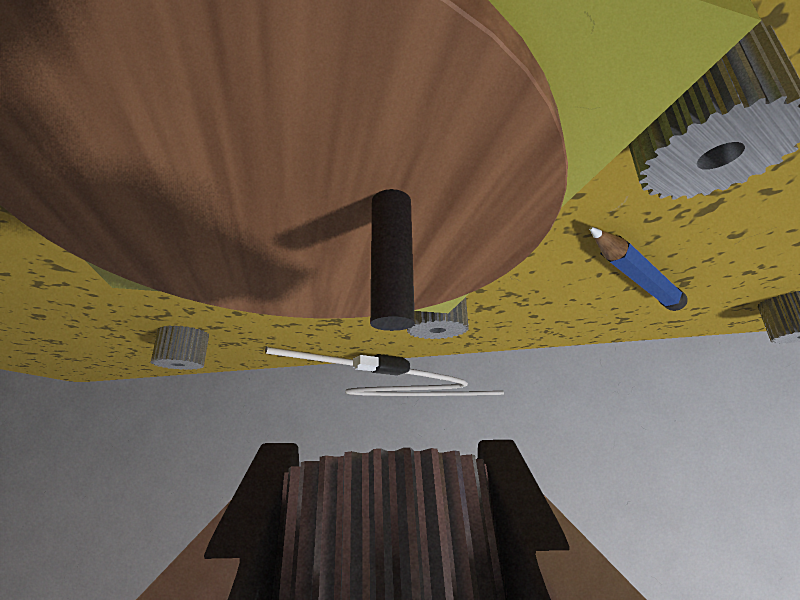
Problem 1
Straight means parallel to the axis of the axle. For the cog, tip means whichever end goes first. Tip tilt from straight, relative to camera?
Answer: 13° away from the camera.
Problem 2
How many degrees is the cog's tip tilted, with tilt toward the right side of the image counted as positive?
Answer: -2°
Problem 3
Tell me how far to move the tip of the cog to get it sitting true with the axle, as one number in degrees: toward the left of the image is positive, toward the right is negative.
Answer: -2°
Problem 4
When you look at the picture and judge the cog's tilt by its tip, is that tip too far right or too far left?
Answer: The tip is too far left.
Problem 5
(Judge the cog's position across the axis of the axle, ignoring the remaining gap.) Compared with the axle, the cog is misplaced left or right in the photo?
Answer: Left
